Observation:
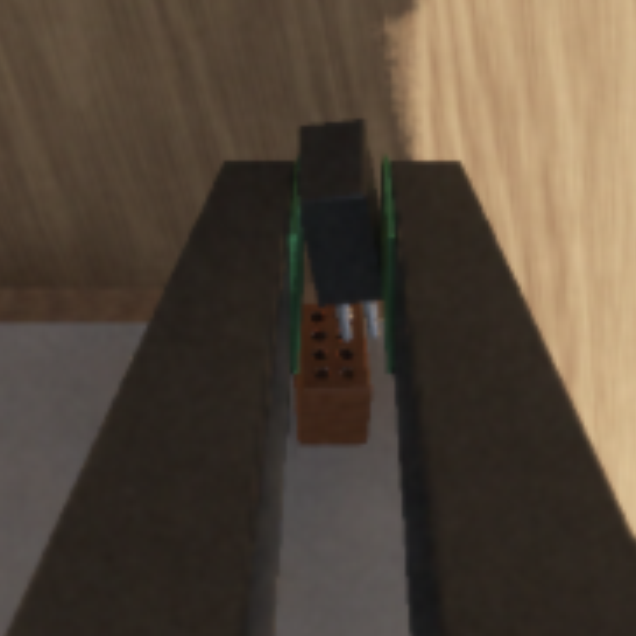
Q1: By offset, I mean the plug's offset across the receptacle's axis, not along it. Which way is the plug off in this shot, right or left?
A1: It's off to the right.
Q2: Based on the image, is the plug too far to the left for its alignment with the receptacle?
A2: No
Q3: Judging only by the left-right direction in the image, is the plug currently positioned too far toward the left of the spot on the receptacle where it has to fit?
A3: No
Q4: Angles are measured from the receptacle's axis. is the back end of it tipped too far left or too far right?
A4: left
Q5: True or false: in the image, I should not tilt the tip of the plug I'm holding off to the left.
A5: False
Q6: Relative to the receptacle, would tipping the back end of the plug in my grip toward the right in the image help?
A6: Yes
